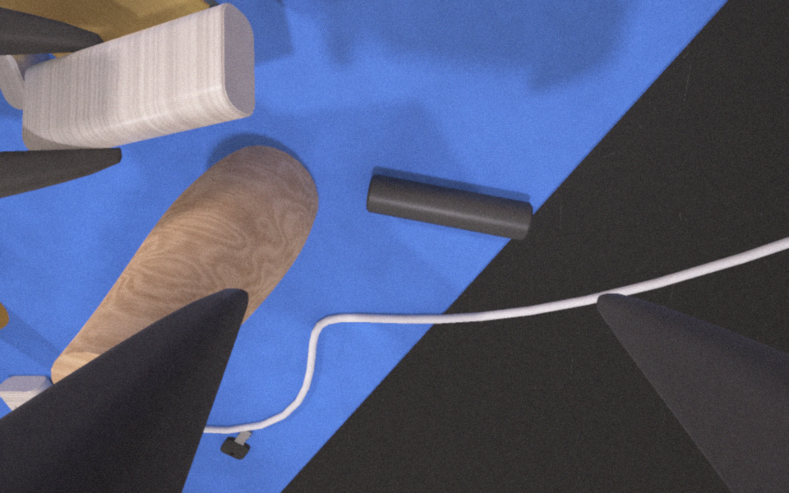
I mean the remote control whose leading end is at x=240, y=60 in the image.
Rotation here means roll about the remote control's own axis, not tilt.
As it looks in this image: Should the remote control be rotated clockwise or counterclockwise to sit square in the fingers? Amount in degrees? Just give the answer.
12° counterclockwise
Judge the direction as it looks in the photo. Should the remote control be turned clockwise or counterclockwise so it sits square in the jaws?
counterclockwise
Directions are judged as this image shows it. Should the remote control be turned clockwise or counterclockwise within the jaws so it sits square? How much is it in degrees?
12° counterclockwise
